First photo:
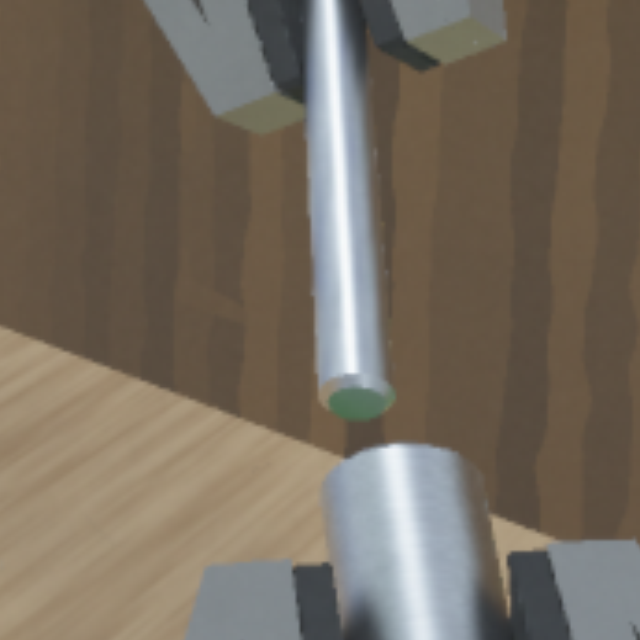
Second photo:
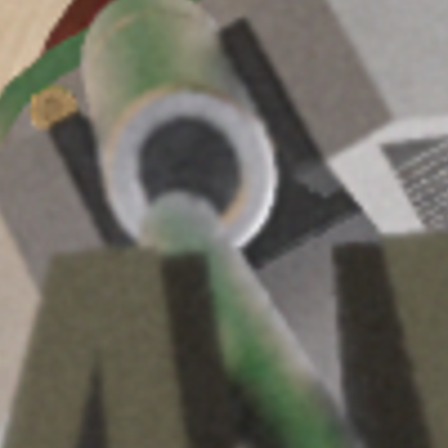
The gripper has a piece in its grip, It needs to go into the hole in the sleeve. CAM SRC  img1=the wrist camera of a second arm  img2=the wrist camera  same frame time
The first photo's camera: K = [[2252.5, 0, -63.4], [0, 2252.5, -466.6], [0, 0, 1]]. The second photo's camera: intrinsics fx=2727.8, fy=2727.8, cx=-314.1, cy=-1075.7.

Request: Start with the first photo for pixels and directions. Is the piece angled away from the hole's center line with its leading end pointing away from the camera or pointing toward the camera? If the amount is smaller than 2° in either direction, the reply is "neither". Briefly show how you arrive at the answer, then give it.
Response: Leading end at (357, 403)
30 mm back along its center line: (333, 16)
If it were straight, that would be at (298, 13)
The difference has a component of 6.3 px away from the camera
At about 9.44 px/mm, that's 6.3 / 9.44 = 0.7 mm
Its tail end leans asin(0.7 / 30) = 1° that way, so its leading end points toward the camera
So: neither

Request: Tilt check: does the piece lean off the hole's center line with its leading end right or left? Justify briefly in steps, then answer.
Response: Leading end at (357, 403)
30 mm back along its center line: (333, 16)
If it were straight, that would be at (298, 13)
The difference has a component of 33.8 px right
At about 14.38 px/mm, that's 33.8 / 14.38 = 2.4 mm
Its tail end leans asin(2.4 / 30) = 5° that way, so its leading end points left
So: left

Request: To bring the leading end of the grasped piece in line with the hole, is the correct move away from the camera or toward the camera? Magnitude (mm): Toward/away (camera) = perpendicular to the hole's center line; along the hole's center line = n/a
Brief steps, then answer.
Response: The first photo: leading end at (357, 403), hole at (400, 483)
The second photo: leading end at (179, 235), hole at (190, 173)
Let g be the gap along the axis, d the offset away from the first photo's camera, and s the offset to the right in the first photo
s ≈ -1.8 mm
In the first photo it looks 4.6 mm out along the axis: 0.87 g - 0.49 d = 4.6
In the second photo it looks 2.7 mm out along the axis: 0.28 g - 0.95 d - 0.14 s = 2.7
Solving: g = 4.6 mm, d = -1.2 mm
So: away, 1.2 mm
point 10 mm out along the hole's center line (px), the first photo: (375, 331)
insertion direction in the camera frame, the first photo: [-0.01, 0.61, -0.80]
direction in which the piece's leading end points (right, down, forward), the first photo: [-0.09, 0.60, -0.80]
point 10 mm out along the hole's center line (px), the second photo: (208, 231)
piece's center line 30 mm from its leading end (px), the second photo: (284, 419)
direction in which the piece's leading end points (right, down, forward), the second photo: [0.02, 0.20, 0.98]
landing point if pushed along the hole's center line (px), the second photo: (172, 209)
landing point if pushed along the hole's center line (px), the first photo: (367, 475)
